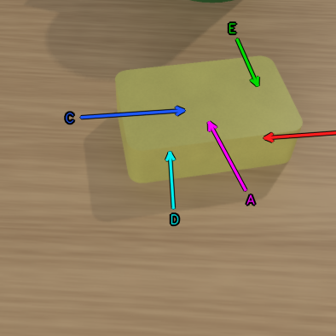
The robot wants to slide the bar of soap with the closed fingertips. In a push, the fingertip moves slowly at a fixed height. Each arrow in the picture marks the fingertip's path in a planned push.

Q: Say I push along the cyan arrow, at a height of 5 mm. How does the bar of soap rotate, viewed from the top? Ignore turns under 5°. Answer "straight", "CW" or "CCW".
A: CW
